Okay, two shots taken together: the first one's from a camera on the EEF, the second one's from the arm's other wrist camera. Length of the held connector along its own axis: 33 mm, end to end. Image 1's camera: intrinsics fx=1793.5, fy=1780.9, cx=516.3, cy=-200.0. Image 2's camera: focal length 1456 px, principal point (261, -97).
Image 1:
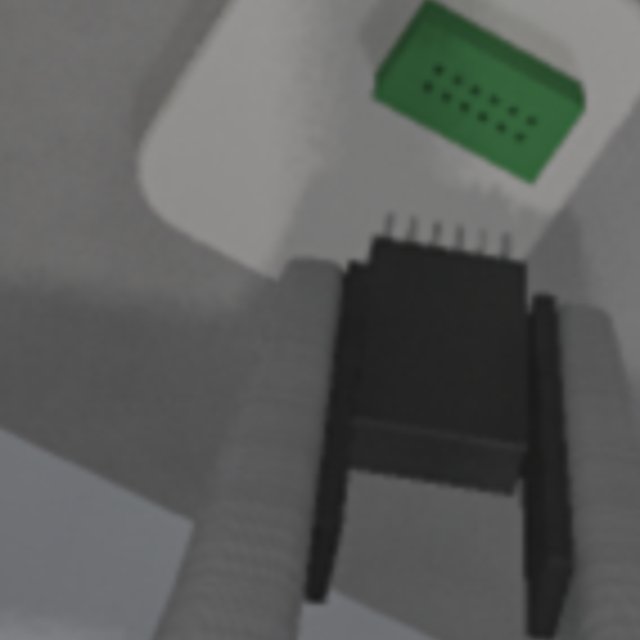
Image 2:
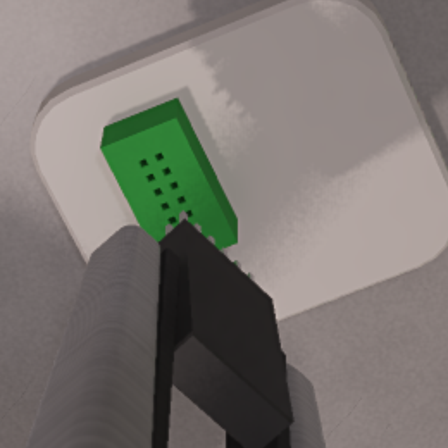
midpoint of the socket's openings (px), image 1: (479, 104)
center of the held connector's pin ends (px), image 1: (446, 235)
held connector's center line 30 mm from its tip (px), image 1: (434, 433)
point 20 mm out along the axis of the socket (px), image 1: (479, 191)
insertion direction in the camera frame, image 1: [-0.02, -0.30, 0.95]
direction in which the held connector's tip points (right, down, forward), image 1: [0.00, -0.38, 0.92]
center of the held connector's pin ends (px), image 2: (209, 251)
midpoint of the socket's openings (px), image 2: (169, 196)
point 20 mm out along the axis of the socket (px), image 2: (163, 271)
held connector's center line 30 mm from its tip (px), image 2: (222, 379)
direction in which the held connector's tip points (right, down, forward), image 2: [-0.08, -0.25, 0.97]
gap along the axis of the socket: 19.4 mm
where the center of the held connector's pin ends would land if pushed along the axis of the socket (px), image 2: (211, 179)
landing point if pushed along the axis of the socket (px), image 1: (449, 147)

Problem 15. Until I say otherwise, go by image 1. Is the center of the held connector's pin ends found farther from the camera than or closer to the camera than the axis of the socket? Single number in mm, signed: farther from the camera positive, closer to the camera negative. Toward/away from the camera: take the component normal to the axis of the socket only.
5.7

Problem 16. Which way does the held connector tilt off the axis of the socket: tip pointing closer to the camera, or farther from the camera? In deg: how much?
closer, 5°

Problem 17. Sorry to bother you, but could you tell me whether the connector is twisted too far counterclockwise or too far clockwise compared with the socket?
Counterclockwise

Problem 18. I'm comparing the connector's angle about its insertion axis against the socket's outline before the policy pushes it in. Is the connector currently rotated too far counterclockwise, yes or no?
Yes.

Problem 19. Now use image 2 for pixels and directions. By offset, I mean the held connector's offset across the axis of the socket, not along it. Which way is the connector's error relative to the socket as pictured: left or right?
Right

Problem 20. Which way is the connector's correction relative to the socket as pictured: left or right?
Left
